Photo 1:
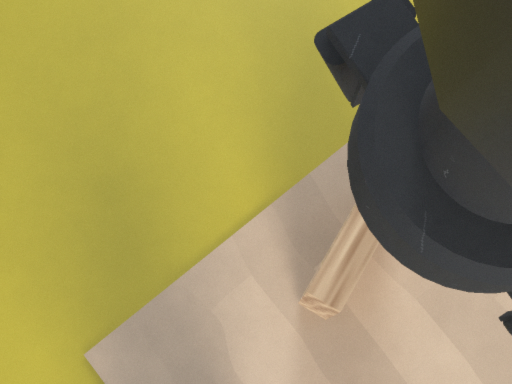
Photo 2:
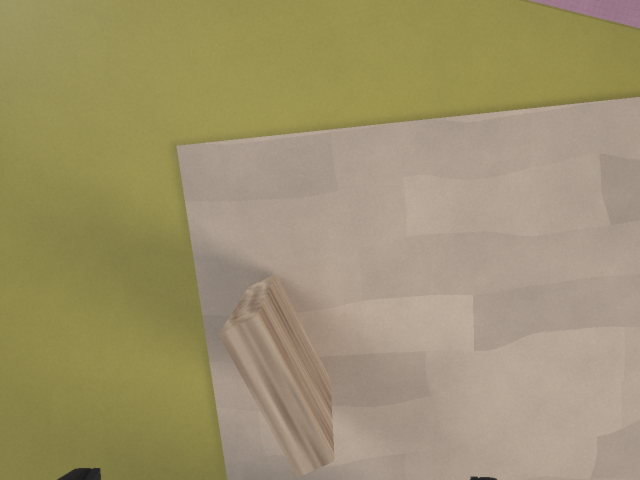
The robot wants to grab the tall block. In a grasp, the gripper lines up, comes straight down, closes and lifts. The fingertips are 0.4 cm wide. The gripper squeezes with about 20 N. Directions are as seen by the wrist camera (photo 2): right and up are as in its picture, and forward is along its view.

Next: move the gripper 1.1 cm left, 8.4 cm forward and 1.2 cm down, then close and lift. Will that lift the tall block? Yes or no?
Yes
